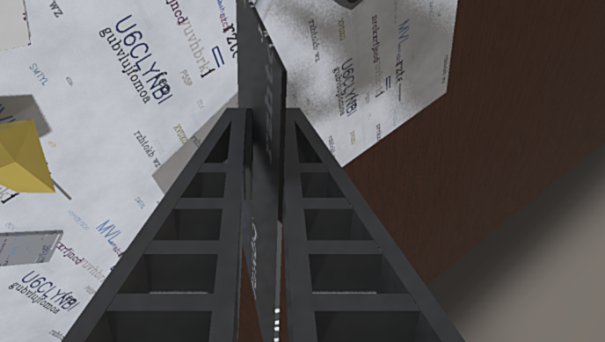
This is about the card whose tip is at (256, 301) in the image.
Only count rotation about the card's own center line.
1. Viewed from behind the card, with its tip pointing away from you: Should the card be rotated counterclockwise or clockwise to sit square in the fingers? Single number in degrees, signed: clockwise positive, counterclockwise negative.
10
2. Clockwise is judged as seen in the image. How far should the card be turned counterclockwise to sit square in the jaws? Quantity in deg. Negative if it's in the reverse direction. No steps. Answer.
-10
